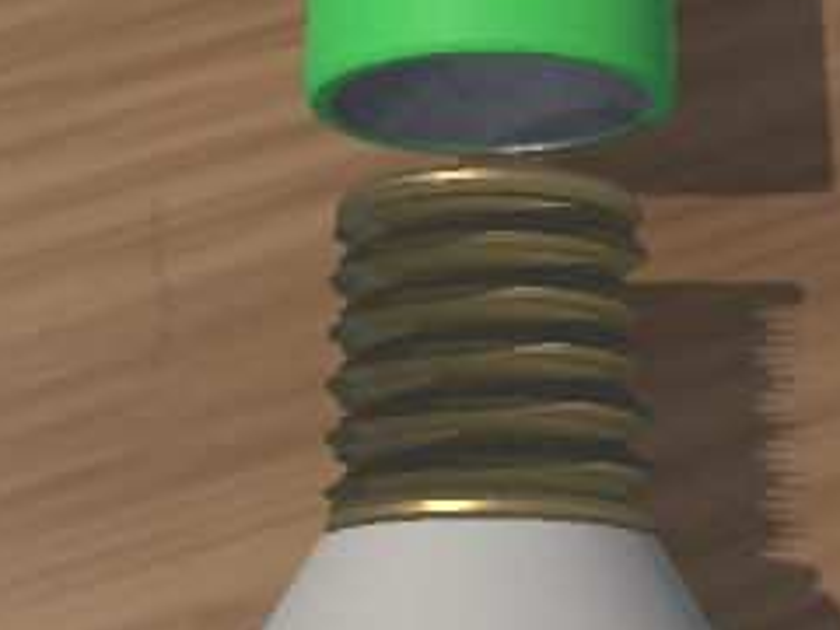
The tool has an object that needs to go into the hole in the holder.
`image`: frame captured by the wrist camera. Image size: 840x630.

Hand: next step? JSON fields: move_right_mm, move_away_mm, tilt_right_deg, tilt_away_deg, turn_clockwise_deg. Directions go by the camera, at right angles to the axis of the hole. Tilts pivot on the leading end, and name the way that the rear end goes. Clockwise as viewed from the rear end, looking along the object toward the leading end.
{"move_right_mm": 0.0, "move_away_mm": 0.1, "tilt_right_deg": 0, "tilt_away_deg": 0, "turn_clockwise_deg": 0}

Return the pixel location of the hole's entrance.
x=490, y=106

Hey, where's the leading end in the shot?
x=490, y=203

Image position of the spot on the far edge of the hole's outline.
x=490, y=152

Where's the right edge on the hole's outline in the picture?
x=652, y=106

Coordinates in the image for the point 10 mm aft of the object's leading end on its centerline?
x=489, y=398

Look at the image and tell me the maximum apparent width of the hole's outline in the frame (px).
323 px

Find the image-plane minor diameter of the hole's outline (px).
96 px

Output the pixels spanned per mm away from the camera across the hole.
5.5

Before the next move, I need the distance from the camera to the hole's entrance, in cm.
13.5 cm

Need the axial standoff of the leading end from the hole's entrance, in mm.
5.3 mm

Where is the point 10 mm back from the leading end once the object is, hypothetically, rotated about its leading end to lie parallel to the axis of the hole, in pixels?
x=490, y=398

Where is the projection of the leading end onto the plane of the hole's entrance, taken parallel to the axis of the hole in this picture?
x=490, y=106
